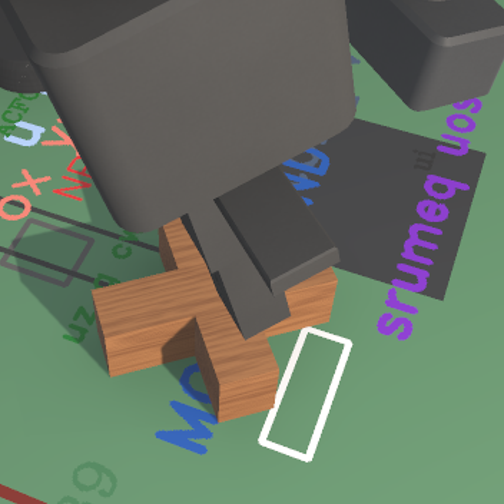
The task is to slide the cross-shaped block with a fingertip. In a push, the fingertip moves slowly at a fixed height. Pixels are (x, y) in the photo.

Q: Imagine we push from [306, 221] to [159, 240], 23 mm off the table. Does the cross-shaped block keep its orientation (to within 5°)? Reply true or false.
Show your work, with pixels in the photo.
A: In the photo, it goes mostly left.
The center of mass is at [213, 306]. Projected to the push's height, it's at [214, 298].
The push's line passes above the center of mass.
Pushing left, above the center of mass, turns it counterclockwise.
Answer: false
